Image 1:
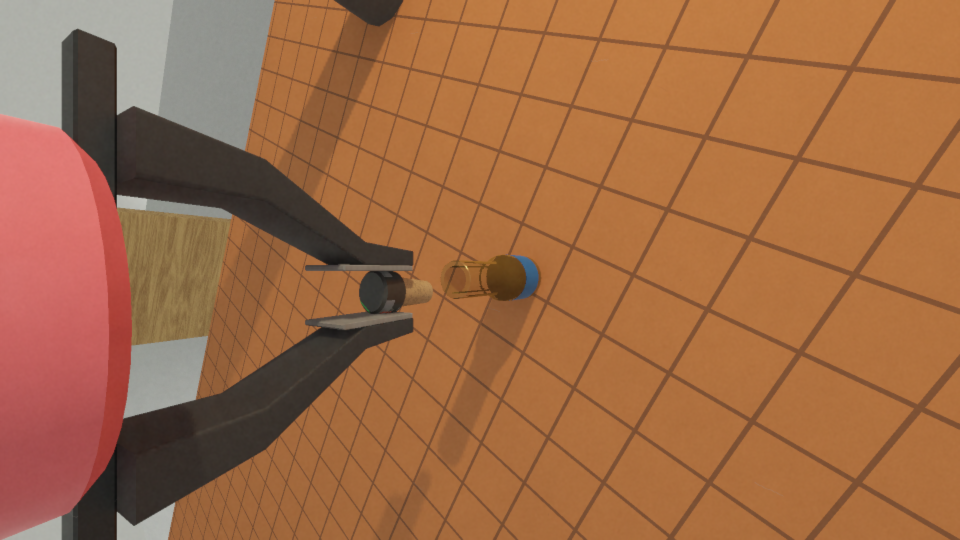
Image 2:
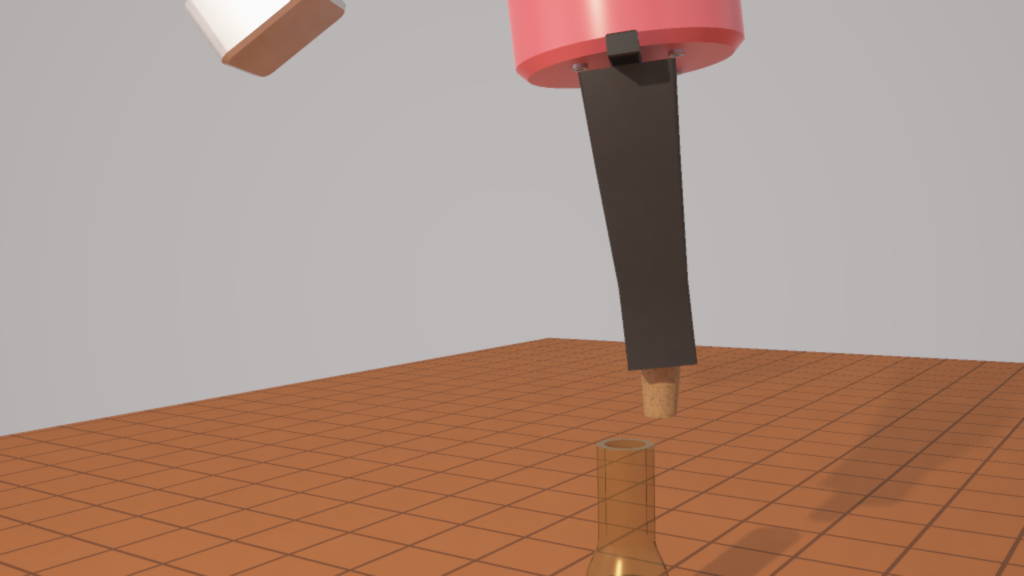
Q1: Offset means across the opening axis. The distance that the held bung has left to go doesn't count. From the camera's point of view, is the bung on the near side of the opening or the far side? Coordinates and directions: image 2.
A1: The far side.

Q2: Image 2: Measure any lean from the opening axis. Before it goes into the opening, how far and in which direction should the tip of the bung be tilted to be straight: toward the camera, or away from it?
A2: 3° toward the camera

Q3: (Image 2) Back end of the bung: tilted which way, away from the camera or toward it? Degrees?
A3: Toward the camera, 3°

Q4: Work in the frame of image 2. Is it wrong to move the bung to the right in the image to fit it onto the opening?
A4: Yes

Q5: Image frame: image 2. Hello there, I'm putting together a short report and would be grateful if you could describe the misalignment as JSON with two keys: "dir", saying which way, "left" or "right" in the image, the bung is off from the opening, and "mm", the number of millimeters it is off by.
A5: {"dir": "right", "mm": 10.9}

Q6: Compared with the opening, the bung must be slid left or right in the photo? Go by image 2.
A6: Left
